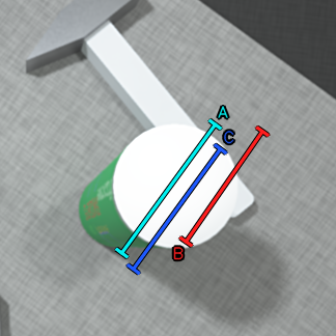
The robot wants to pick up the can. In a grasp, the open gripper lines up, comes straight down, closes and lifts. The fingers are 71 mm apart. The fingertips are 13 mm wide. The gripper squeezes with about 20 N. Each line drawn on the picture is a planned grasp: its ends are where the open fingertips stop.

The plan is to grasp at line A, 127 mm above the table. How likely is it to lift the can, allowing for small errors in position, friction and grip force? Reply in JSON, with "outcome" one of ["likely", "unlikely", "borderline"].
{"outcome": "likely"}
